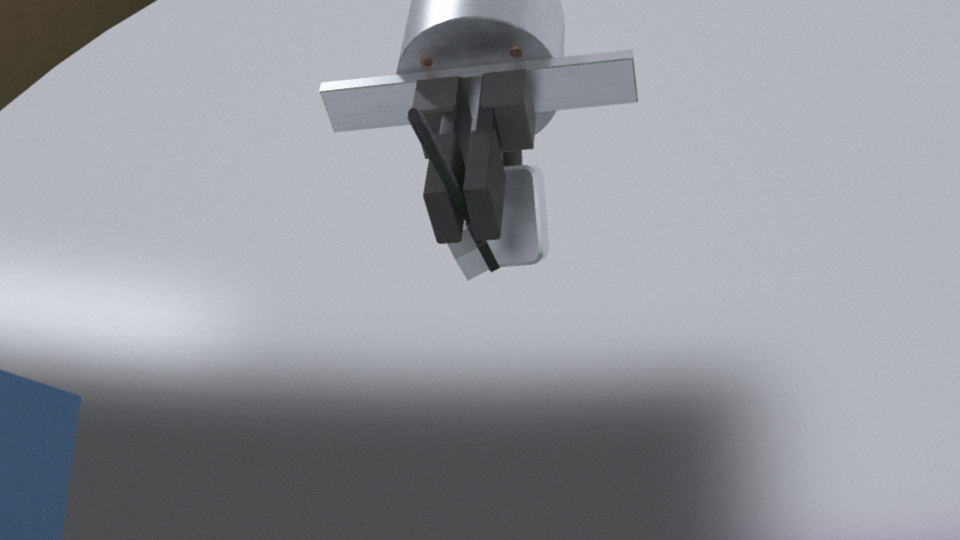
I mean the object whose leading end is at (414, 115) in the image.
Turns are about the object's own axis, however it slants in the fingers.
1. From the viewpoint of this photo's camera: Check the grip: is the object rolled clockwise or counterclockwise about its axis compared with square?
Counterclockwise
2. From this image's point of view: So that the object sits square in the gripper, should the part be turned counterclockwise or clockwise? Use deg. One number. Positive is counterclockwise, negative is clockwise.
-25
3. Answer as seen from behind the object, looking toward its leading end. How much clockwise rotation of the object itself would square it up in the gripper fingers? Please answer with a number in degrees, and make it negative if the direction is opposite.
-25
